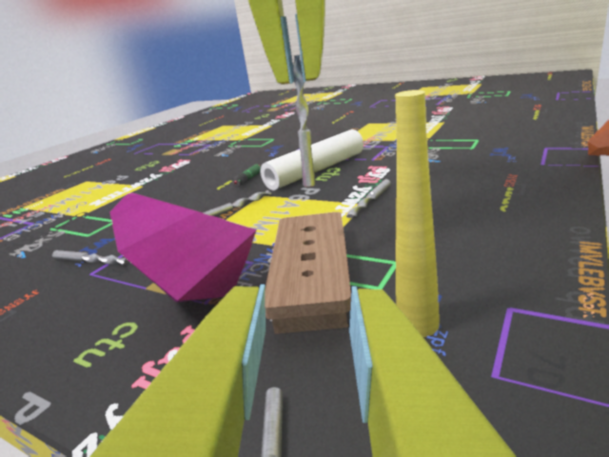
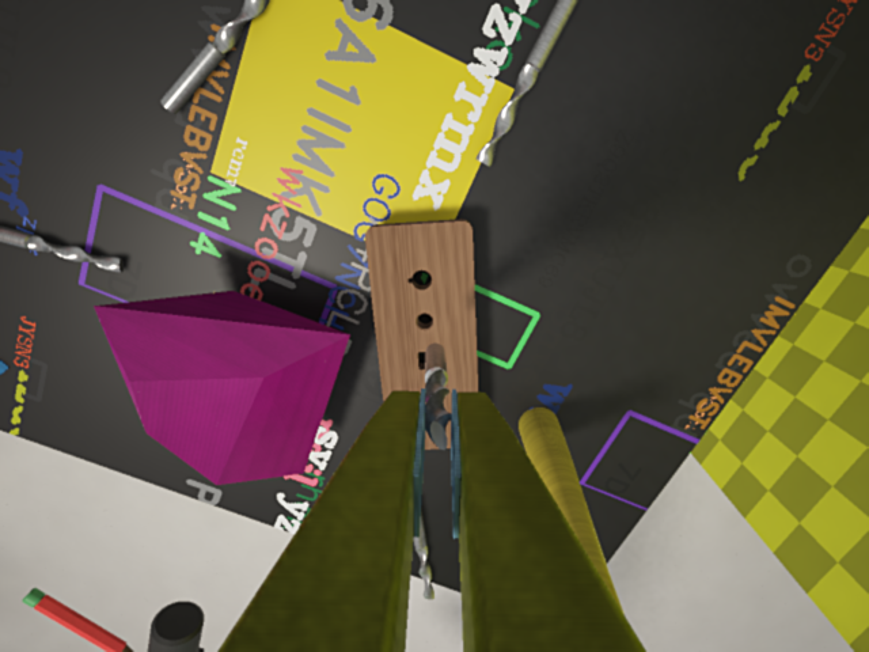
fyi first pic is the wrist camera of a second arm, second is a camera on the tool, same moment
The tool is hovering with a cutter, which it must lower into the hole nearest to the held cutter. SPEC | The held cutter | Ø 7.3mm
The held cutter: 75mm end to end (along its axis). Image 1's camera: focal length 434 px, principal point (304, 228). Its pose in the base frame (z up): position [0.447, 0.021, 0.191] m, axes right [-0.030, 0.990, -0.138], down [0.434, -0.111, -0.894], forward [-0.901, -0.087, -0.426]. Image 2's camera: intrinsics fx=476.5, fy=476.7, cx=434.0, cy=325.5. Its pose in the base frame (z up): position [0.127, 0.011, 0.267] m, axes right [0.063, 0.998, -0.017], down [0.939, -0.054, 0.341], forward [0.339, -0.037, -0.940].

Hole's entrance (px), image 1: (308, 241)
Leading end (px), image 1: (309, 185)
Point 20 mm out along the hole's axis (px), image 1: (304, 213)
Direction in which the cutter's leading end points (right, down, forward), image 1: [0.10, 0.95, 0.29]
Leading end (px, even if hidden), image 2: (435, 352)
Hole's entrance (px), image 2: (424, 321)
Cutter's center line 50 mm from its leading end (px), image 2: (437, 397)
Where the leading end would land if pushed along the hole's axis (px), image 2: (436, 319)
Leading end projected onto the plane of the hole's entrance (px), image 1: (317, 240)
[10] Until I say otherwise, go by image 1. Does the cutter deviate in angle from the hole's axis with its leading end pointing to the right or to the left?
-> Left
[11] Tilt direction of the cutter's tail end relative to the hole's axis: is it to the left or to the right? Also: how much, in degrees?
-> Right, 3°
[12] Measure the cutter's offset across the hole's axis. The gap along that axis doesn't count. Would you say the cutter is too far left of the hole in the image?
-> No
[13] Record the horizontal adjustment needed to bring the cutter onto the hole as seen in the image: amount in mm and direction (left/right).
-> 5 mm left
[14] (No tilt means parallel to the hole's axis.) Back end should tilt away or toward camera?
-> toward
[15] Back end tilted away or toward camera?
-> away
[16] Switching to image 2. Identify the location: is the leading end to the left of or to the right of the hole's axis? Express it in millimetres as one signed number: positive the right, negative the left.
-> 5
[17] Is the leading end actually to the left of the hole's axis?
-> No
